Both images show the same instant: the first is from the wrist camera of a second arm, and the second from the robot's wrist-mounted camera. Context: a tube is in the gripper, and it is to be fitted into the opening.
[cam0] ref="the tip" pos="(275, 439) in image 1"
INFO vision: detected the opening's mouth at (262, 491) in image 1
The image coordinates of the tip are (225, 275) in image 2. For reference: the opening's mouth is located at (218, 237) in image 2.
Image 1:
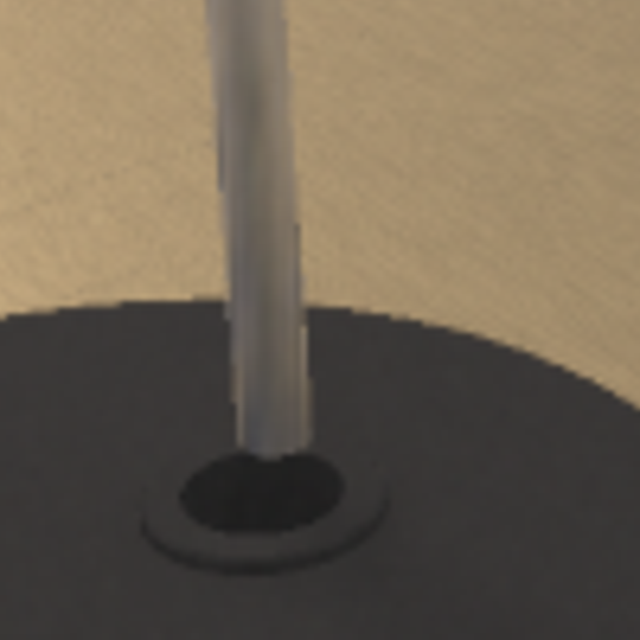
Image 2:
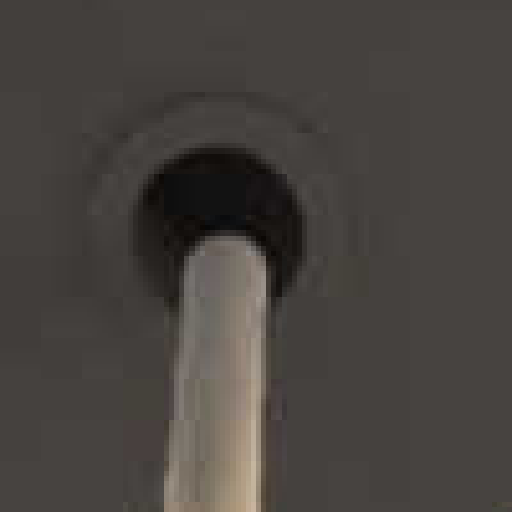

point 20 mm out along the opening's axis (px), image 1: (243, 282)
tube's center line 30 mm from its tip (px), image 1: (252, 109)
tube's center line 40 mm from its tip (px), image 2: (214, 464)
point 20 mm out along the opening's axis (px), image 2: (202, 315)
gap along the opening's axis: 4.2 mm
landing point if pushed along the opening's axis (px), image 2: (228, 259)
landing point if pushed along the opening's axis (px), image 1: (278, 481)
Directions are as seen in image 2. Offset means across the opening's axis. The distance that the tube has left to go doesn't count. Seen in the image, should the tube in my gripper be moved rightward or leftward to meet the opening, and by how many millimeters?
Leftward, 1.2 mm
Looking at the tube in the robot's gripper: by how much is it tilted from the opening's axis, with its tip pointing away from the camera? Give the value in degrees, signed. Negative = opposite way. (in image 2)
-1
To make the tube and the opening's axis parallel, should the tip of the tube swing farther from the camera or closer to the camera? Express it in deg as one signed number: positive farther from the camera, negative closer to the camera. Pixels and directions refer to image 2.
1
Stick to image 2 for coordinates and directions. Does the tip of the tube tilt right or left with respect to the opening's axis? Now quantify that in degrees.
left, 2°
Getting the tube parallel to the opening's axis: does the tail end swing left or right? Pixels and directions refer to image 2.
left
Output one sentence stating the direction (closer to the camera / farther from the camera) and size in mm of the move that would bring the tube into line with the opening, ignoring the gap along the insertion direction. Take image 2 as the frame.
Move it 1.6 mm closer to the camera.
